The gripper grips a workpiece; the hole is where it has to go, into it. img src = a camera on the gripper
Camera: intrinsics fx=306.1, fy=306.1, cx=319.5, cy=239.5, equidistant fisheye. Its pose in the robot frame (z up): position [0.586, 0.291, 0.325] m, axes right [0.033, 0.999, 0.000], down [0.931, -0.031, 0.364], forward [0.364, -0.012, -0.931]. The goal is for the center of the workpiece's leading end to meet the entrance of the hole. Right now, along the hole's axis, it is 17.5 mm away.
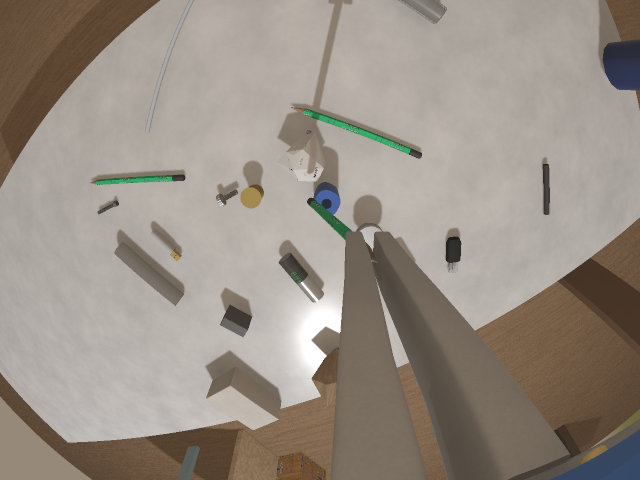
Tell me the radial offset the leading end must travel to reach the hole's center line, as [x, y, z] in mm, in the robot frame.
[7.3, 14.3, 0.0]
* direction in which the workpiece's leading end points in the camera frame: [-0.23, -0.30, 0.92]
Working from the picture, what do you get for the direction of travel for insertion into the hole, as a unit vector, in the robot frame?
[0.00, 0.00, -1.00]
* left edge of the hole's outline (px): (321, 203)
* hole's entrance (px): (326, 203)
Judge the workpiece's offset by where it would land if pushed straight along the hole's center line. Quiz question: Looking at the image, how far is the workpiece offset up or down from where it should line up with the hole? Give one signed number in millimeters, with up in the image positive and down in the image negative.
+6.8 mm
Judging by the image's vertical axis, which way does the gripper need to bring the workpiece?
Down
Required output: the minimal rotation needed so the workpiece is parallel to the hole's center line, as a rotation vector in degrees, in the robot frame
[14, 3, 0]
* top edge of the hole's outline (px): (326, 198)
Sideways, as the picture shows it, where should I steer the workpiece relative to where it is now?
Further right
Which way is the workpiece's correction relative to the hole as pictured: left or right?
Right
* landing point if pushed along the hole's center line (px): (311, 196)
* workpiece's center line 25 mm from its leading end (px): (317, 207)
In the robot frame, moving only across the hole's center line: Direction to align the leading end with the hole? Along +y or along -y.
+y
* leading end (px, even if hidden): (310, 201)
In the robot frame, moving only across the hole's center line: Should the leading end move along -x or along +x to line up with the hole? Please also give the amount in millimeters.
7.3 mm +x
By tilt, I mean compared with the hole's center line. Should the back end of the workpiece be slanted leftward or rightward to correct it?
It should be slanted leftward.
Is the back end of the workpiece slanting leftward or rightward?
It slants rightward.
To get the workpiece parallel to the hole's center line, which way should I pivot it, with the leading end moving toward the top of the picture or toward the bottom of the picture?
up
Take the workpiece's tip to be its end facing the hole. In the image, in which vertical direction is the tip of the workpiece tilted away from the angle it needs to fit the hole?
Down
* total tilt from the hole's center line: 14°
